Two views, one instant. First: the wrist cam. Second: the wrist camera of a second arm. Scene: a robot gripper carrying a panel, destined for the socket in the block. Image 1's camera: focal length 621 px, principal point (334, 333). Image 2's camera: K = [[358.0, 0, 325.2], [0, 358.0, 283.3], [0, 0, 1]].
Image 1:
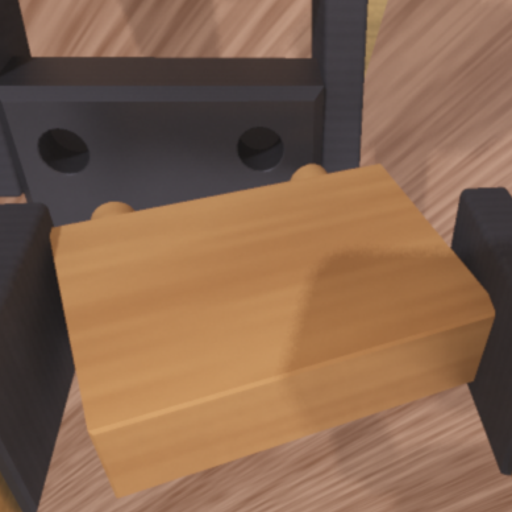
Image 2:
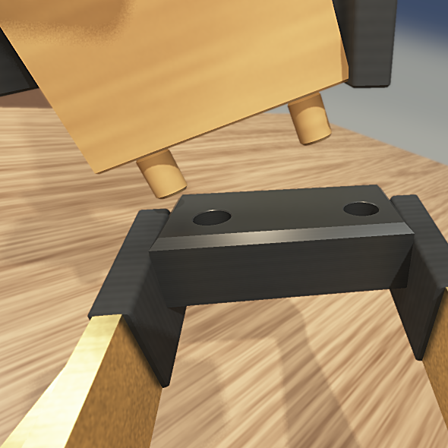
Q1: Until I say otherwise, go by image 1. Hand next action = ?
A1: Swing the panel's rear end 18° left and 2° closer to the camera, pivoting on its leading end. Shift the panel 9.4 mm left and 2.3 mm closer to the camera. Then push it straight in.
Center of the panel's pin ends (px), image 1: (215, 198)
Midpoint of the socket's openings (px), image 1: (163, 151)
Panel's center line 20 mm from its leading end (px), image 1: (252, 273)
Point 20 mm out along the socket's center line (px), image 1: (152, 210)
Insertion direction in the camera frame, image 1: [-0.12, -0.67, 0.74]
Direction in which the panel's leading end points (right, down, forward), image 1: [-0.39, -0.69, 0.60]
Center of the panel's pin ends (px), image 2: (244, 167)
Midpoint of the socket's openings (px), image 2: (288, 212)
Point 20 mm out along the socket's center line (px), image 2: (281, 116)
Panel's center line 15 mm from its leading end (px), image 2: (212, 93)
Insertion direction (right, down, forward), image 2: [0.01, 0.82, 0.57]
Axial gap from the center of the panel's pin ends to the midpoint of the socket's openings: 9.3 mm
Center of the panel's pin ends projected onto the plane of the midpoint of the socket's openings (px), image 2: (249, 207)
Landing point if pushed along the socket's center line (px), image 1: (216, 172)
